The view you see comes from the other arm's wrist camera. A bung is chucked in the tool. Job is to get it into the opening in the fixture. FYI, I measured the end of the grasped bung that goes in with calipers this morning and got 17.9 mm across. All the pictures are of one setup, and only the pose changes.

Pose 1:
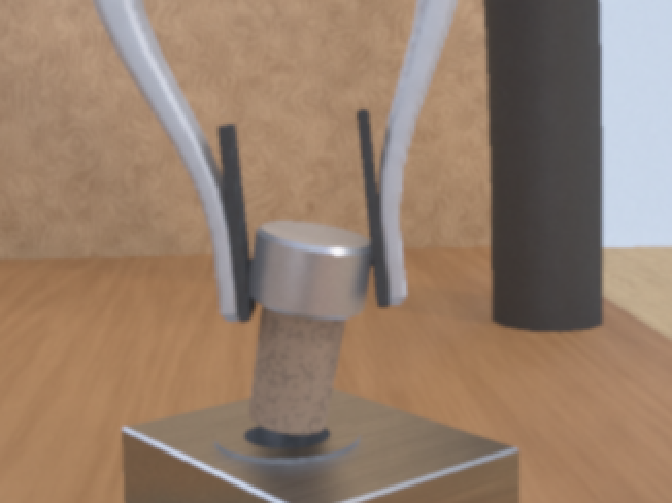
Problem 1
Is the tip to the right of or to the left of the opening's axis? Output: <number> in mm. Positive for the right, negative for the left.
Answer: +0.1
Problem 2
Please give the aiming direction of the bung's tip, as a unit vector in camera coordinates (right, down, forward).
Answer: [-0.15, 0.97, 0.17]

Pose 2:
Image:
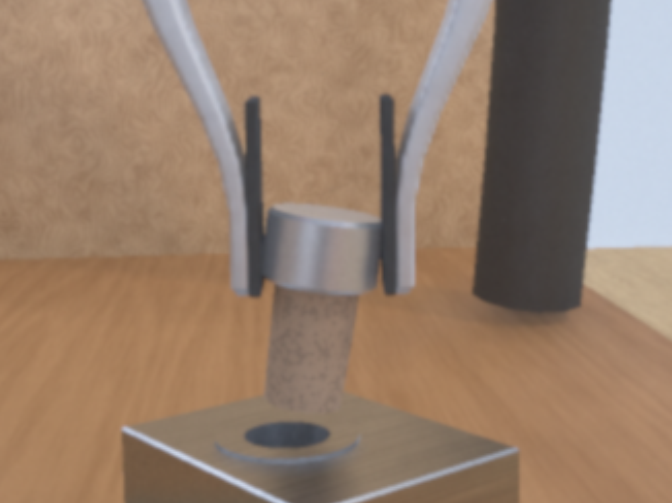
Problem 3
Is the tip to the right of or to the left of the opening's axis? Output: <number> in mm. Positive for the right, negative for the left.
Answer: +3.4
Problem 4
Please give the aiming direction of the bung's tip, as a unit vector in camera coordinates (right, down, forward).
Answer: [-0.13, 0.99, 0.11]

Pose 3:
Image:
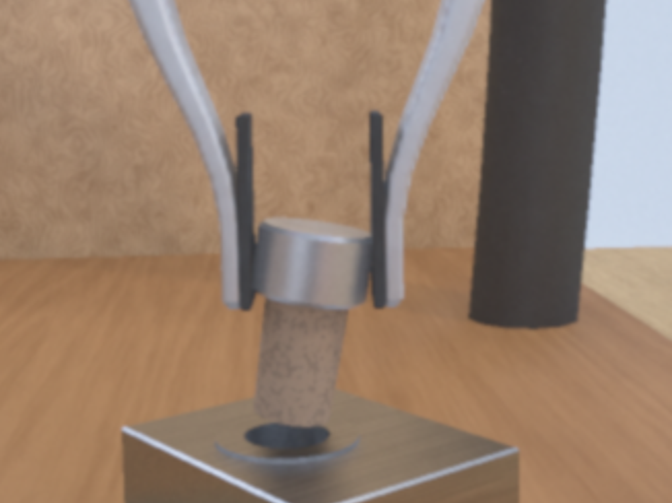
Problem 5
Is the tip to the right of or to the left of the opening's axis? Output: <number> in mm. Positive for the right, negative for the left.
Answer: +1.0
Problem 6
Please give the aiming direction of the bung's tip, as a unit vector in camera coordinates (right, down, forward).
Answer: [-0.14, 0.99, 0.10]

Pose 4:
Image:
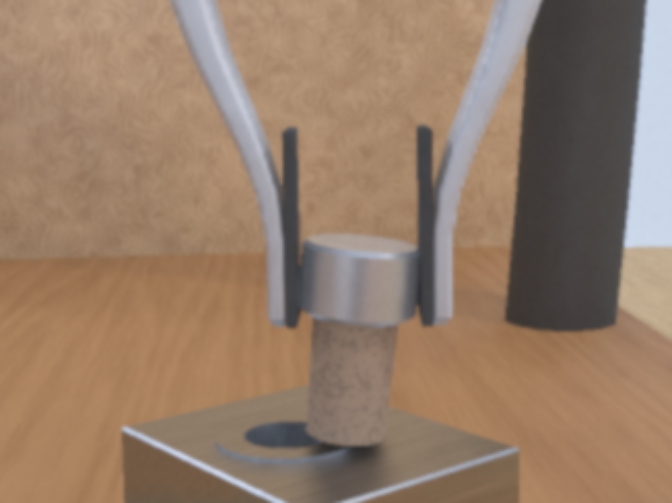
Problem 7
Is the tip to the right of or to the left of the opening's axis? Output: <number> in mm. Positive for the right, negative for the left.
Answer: +12.5
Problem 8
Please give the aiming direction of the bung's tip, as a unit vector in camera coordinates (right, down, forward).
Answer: [-0.08, 0.99, 0.11]

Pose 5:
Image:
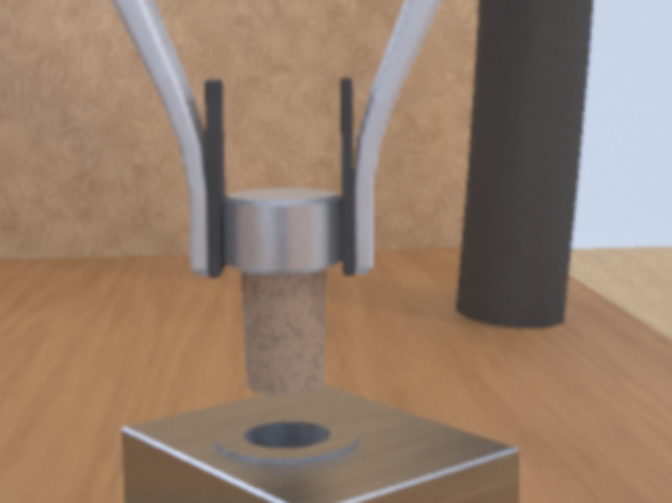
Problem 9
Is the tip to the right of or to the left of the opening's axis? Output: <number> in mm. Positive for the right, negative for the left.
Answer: -0.1
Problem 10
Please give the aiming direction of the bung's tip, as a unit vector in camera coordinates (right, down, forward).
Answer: [0.01, 0.99, 0.11]

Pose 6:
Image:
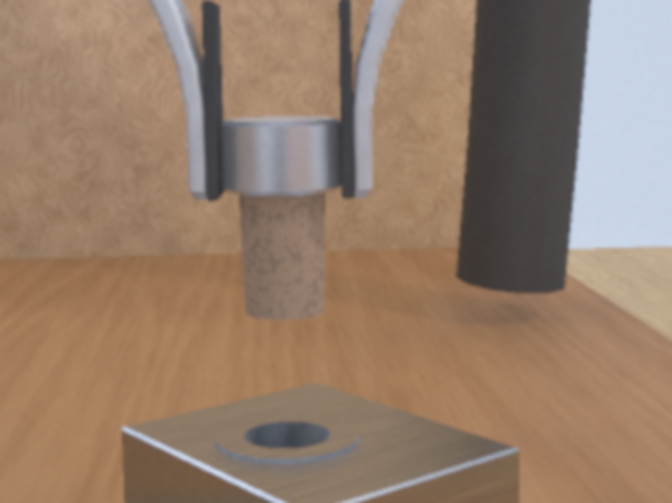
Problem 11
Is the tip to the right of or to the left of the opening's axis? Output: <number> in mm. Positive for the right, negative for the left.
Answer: 0.0
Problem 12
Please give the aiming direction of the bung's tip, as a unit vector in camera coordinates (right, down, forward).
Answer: [0.02, 0.99, 0.11]
